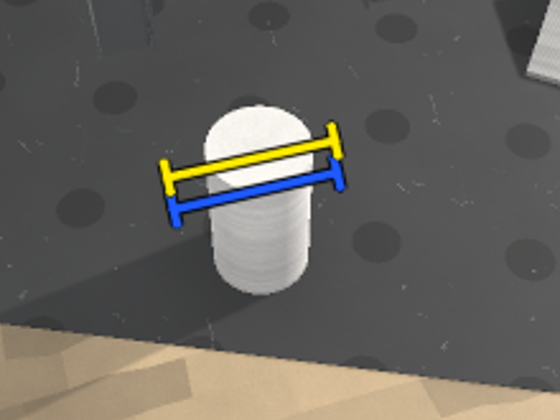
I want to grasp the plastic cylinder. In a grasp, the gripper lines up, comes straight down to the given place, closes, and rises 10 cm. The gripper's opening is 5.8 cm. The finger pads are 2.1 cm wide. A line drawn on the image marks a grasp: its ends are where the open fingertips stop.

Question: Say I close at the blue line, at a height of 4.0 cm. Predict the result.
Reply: It's held firmly, and lifts cleanly.
